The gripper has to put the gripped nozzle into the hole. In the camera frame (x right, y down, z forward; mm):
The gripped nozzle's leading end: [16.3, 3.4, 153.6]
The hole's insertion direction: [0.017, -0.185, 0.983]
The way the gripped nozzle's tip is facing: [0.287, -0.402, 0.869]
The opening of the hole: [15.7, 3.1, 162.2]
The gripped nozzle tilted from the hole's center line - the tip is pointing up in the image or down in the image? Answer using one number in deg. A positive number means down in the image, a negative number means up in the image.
-14
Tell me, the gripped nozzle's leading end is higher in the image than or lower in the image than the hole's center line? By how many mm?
Higher, 1.2 mm
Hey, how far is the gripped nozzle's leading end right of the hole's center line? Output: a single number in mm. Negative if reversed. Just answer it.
+0.8
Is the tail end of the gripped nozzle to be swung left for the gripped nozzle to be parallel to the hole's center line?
No
